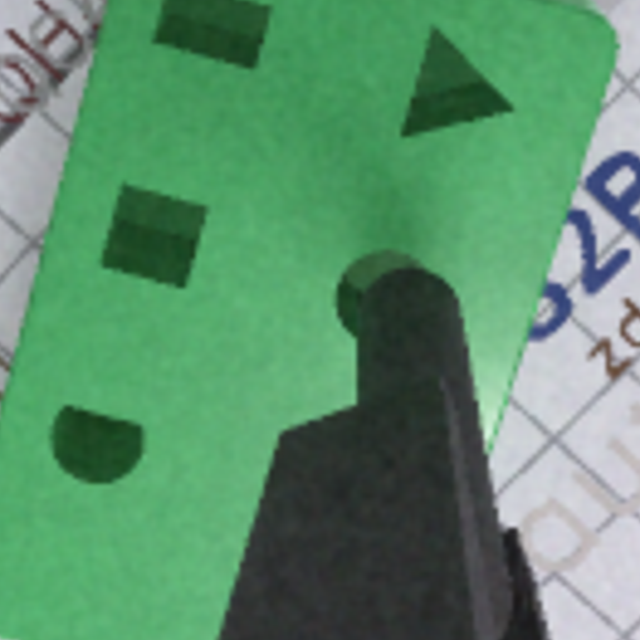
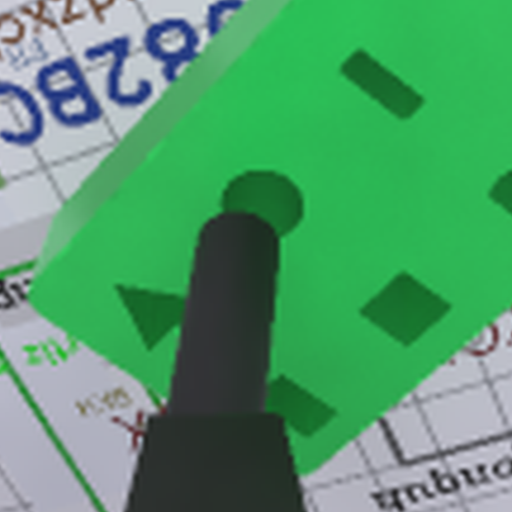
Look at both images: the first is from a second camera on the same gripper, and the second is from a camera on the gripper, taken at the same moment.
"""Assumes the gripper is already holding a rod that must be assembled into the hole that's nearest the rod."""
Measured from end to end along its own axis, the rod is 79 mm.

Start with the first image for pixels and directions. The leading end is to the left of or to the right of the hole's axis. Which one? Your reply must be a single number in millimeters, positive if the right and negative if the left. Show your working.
Leading end at [409, 317], hole at [386, 299]
Gap along the axis ≈ 12.7 mm
Pushed straight in, it lands at [406, 288]
Its miss has a component of 20.9 px to the right
Scale that way ≈ 6.97 px/mm
Offset = 20.9 / 6.97 = 3.0 mm
=> 3.0
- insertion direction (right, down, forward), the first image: [-0.03, -0.19, 0.98]
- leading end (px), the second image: [238, 246]
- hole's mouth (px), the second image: [262, 205]
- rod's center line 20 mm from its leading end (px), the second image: [228, 316]
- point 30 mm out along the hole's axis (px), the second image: [250, 305]
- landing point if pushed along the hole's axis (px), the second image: [243, 207]

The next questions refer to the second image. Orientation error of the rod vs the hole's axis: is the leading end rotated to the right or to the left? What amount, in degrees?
0°
